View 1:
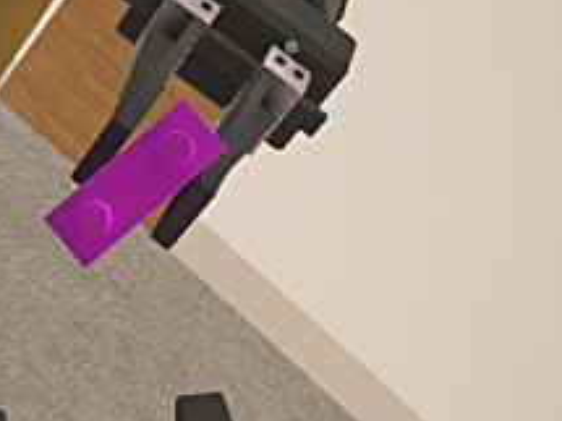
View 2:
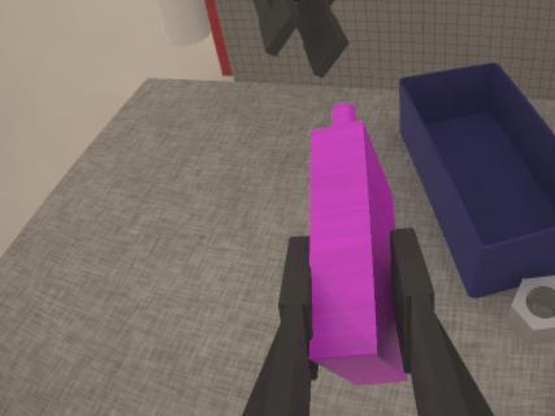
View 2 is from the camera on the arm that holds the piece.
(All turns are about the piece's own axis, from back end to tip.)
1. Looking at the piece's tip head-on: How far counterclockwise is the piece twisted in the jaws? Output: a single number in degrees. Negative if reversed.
-13.3

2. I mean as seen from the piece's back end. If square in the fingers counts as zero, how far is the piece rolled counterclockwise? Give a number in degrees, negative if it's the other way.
+13.3

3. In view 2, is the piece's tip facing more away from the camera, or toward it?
away
